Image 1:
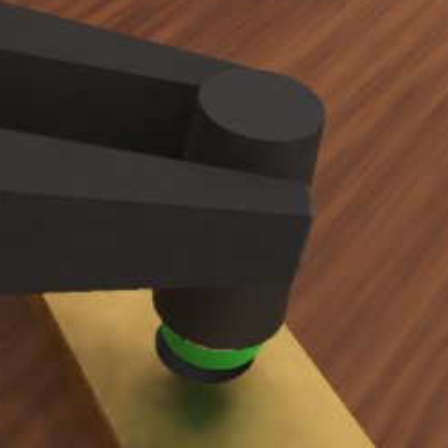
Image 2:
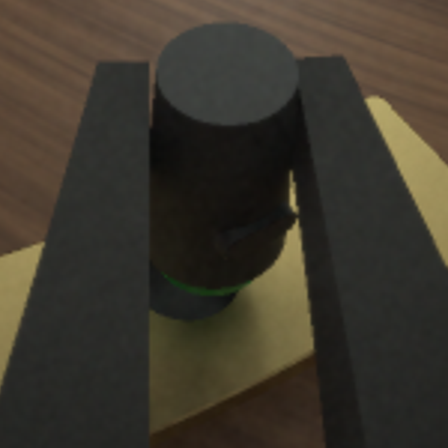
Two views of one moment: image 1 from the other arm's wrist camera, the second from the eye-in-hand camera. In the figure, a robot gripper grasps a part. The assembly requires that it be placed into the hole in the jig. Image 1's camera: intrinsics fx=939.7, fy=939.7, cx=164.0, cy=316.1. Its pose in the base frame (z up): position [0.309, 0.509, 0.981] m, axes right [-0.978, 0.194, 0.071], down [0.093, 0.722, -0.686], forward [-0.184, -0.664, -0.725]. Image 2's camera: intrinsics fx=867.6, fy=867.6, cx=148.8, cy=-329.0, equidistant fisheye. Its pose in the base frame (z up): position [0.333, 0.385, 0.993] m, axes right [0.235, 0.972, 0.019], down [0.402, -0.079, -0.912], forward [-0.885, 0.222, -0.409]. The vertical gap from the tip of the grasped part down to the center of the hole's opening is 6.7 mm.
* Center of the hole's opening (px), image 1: (205, 343)
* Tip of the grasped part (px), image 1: (212, 331)
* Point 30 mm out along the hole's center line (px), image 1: (226, 207)
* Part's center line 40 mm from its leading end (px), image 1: (257, 123)
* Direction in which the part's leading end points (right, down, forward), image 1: [-0.11, 0.70, 0.71]
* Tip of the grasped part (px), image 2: (210, 251)
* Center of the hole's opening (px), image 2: (186, 272)
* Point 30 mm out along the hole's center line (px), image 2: (197, 176)
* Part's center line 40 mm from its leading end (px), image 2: (226, 88)
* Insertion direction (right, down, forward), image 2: [-0.02, 0.91, 0.41]
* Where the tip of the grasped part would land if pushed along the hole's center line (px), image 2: (207, 270)
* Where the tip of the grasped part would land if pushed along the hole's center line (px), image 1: (207, 359)
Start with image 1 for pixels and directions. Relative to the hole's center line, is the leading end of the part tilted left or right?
Left
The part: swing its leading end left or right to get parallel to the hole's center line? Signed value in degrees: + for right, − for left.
2.3
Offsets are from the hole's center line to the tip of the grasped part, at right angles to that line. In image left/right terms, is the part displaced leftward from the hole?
No
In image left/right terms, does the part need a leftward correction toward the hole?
Yes
